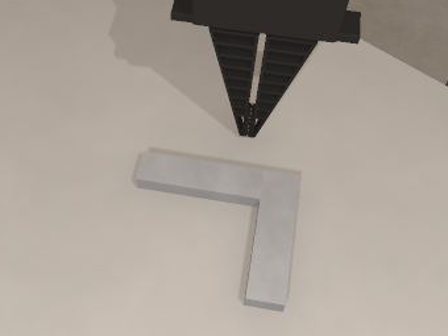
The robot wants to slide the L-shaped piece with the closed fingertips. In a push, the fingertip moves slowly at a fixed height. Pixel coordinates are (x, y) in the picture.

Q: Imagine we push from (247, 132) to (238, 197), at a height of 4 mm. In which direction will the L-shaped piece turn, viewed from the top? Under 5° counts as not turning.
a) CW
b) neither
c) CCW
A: b

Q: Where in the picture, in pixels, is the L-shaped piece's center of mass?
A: (238, 209)

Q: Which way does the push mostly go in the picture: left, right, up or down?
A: down
